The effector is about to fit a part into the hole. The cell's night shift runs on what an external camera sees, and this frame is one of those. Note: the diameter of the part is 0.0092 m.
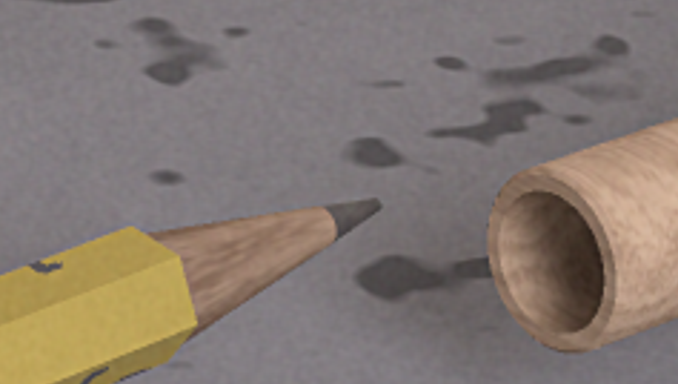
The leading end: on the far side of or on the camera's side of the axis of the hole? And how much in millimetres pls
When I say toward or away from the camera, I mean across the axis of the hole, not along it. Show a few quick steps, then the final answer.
Leading end at (376, 204), hole at (551, 262)
Gap along the axis ≈ 4.2 mm
Pushed straight in, it lands at (422, 189)
Its miss has a component of 98.3 px away from the camera
Scale that way ≈ 9.94 px/mm
Offset = 98.3 / 9.94 = 9.9 mm
So: 9.9 mm to the far side

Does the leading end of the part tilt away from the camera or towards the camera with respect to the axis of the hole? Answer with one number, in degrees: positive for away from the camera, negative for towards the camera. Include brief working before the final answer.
If it were straight, the part would be seen about 50° from end-on
It's seen about 49° from end-on
Its rear end leans 50 - 49 = 1° towards the camera, so its leading end points away from the camera
So: 1

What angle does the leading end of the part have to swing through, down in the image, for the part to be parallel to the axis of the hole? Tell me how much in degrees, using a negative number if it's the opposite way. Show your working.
Leading end at (376, 204)
30 mm back along its center line: (40, 337)
If it were straight, that would be at (30, 321)
The difference has a component of 18.0 px down in the image
At about 15.79 px/mm, that's 18.0 / 15.79 = 1.1 mm
Its rear end leans asin(1.1 / 30) = 2° that way, so its leading end points up in the image
So: 2
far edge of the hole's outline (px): (504, 278)
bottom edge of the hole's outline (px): (574, 332)
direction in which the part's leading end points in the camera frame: [0.77, -0.33, 0.55]
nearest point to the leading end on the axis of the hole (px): (505, 279)
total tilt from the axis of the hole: 2°
